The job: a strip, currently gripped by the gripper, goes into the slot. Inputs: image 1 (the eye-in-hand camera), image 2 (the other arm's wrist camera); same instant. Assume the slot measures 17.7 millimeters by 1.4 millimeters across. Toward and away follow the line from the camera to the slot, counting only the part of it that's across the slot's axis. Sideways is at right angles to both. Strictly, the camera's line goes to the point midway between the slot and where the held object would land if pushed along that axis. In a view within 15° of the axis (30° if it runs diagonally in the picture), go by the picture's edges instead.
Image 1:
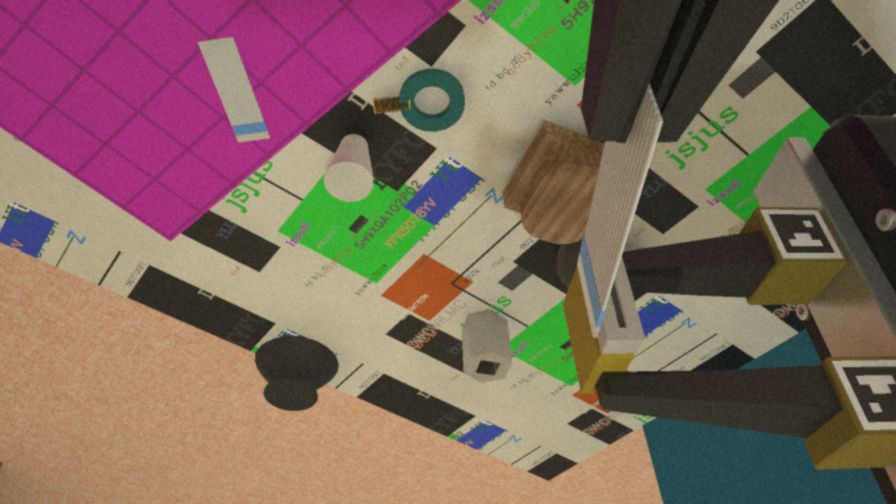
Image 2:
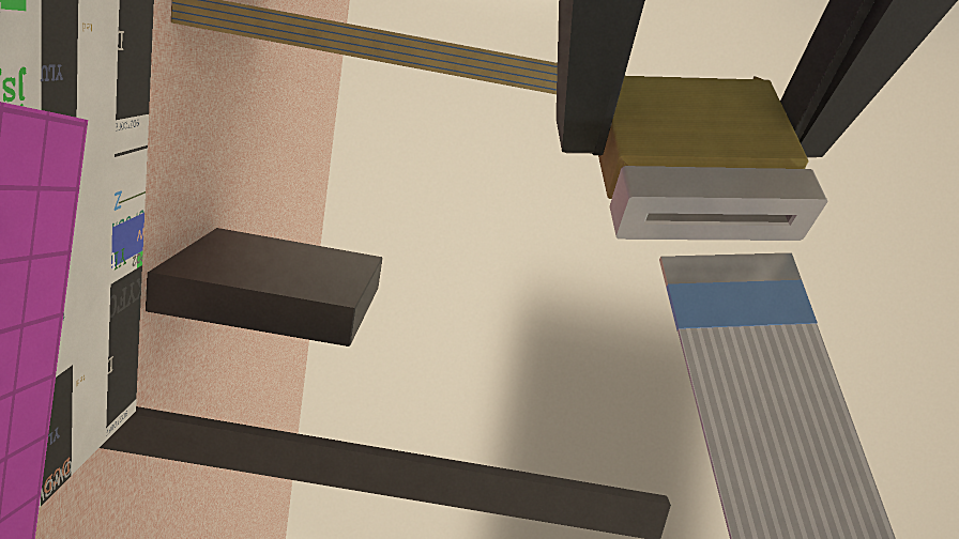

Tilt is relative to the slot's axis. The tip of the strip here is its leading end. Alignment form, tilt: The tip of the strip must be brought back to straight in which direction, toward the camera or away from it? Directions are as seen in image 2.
The tip must be brought back 7° away from the camera.
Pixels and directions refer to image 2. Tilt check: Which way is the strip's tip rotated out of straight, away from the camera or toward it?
The tip is rotated 7° toward the camera.
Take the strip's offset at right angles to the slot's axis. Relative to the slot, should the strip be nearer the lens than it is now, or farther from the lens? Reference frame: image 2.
Nearer
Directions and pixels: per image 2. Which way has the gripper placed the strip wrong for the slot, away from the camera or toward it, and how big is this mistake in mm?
Away from the camera, 6.8 mm.
